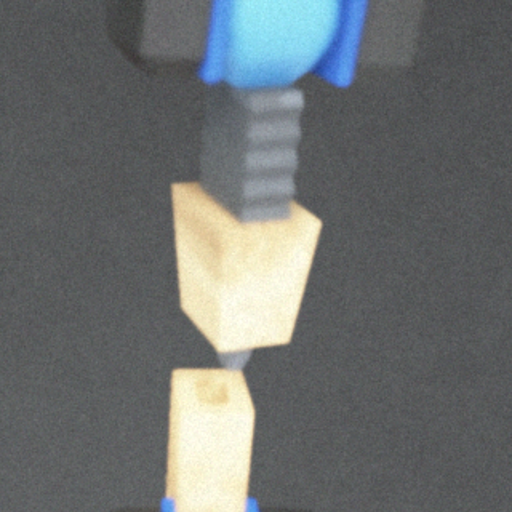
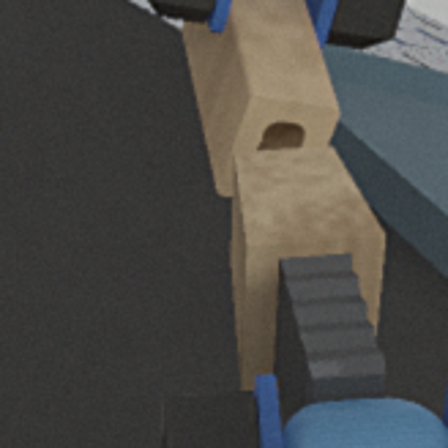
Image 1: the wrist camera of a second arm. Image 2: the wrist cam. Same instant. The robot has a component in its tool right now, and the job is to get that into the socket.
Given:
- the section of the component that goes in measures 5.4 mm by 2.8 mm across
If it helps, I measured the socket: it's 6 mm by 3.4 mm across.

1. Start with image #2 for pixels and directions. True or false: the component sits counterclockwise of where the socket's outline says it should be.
True.
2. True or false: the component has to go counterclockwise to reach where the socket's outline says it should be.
False.
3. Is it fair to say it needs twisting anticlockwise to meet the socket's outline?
No
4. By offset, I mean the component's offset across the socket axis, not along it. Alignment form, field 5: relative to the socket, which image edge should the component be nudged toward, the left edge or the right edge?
Right edge
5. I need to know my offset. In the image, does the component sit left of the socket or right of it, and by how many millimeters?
Left of it, 1 mm
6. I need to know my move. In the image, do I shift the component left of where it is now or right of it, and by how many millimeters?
Right of it, 1 mm
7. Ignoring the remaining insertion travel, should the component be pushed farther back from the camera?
Yes.
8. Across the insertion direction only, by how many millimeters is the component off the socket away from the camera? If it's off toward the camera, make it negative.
-2 mm
